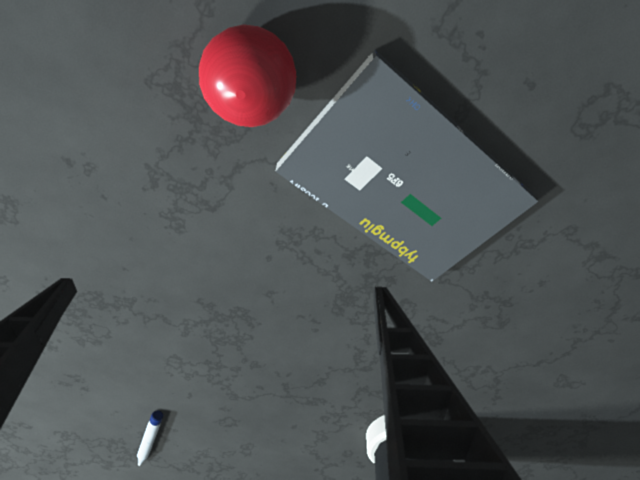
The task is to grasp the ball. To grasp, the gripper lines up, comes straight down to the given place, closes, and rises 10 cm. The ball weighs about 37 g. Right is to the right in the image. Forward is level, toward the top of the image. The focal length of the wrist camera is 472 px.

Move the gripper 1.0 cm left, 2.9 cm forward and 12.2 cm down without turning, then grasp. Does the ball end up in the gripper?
Yes

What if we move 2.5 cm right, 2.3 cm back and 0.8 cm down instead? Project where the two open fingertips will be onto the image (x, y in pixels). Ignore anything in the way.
[169, 318] and [435, 325]

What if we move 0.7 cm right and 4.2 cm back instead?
[127, 365] and [384, 373]

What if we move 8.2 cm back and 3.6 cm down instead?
[157, 356] and [358, 362]

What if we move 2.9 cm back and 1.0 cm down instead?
[110, 322] and [366, 329]

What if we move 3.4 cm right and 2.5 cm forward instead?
[161, 224] and [495, 233]

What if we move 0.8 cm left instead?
[52, 284] and [350, 292]

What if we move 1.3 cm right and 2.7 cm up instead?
[77, 349] and [424, 359]

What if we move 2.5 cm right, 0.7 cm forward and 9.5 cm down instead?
[207, 141] and [415, 145]
